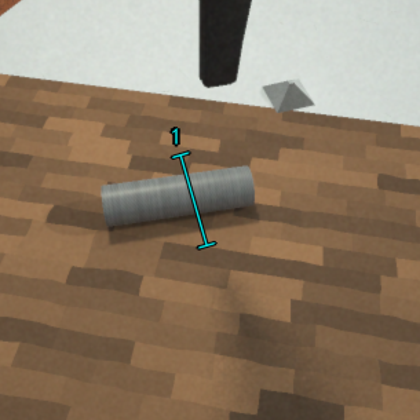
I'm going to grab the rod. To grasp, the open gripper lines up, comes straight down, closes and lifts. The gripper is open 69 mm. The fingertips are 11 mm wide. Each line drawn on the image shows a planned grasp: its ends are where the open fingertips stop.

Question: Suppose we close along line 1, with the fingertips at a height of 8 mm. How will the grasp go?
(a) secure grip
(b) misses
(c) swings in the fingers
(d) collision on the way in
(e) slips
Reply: a
